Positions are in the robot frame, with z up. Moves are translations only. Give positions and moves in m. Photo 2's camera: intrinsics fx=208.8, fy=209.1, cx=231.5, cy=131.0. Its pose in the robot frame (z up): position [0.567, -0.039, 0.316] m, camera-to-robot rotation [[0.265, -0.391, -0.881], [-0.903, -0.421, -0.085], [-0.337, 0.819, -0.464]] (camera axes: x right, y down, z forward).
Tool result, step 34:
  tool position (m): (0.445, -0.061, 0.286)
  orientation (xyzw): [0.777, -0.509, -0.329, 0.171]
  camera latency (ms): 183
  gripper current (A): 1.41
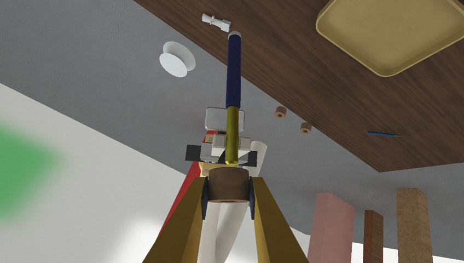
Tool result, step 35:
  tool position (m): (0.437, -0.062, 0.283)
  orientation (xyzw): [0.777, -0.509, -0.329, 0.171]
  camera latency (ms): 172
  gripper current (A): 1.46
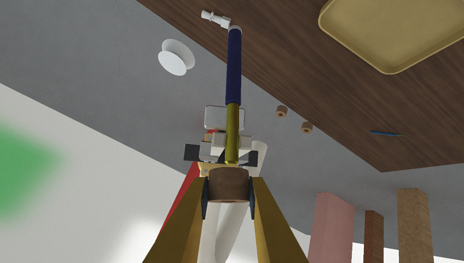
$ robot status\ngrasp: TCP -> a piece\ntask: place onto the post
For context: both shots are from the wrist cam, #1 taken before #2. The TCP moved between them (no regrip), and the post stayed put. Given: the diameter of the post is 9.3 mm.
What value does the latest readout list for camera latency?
172 ms
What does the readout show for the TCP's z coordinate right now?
0.283 m
